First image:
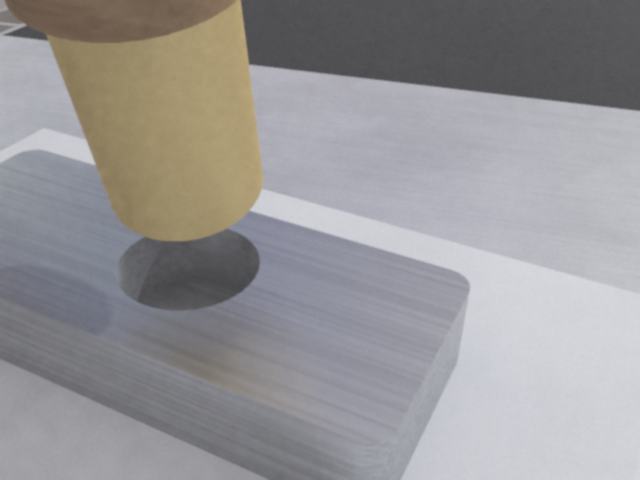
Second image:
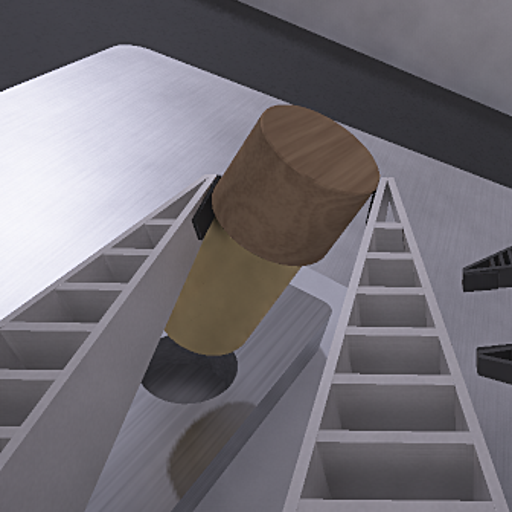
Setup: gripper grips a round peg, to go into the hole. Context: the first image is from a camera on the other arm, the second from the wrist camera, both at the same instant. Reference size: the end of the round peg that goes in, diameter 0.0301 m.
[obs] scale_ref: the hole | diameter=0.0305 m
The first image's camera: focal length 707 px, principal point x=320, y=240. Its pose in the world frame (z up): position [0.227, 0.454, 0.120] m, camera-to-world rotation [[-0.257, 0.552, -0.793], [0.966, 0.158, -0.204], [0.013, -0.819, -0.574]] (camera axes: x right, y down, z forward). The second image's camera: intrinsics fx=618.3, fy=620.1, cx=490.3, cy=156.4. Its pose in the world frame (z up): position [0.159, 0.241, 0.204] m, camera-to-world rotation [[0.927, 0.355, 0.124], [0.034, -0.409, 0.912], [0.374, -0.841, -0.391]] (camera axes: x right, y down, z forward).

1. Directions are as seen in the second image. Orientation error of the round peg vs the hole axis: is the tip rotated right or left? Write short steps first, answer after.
Tip at x=206, y=316
50 mm back along its center line: x=282, y=206
If it were straight, that would be at x=239, y=188
The difference has a component of 46.2 px right
At about 3.6 px/mm, that's 46.2 / 3.6 = 12.8 mm
Its top leans asin(12.8 / 50) = 15° that way, so its tip points left
=> left
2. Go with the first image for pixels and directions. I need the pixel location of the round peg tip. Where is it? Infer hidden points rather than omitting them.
x=186, y=182
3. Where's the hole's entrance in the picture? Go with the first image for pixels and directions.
x=188, y=263
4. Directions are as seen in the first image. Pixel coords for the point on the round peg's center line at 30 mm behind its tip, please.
x=154, y=53
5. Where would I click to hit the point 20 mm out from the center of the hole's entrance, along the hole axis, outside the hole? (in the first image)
x=179, y=183
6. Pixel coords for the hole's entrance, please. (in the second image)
x=189, y=365
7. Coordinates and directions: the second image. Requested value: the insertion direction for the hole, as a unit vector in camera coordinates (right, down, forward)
[-0.37, 0.84, 0.39]
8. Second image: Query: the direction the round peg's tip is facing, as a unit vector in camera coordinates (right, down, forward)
[-0.60, 0.73, 0.32]
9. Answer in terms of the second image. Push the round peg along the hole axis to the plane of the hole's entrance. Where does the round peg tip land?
x=194, y=362
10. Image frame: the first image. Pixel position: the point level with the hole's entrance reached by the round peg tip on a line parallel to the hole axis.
x=196, y=267
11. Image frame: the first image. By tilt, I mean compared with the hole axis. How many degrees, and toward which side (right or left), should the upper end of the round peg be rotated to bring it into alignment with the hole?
6° to the right
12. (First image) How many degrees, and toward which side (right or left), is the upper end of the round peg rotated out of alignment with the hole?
6° to the left
